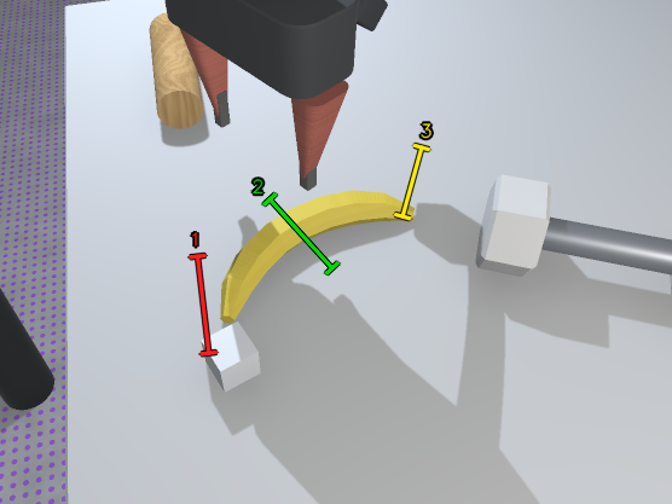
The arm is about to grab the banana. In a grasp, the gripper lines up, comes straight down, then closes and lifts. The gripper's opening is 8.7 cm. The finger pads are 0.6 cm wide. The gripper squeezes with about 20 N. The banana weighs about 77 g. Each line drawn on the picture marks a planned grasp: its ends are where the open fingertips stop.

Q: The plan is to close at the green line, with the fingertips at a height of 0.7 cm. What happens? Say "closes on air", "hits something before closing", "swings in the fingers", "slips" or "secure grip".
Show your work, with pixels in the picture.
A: Open fingertips: (269, 199) and (332, 268)
Way in: clear.
The fingers overlap it by 1.8 cm from their tips.
Width at the pads: 2.9 cm
Once gripped, the pads press on it head-on.
Weight: about 77 g
Center of mass: (303, 233), 0.9 cm horizontally from the middle of where it's gripped
The pads can hold that.
Answer: secure grip
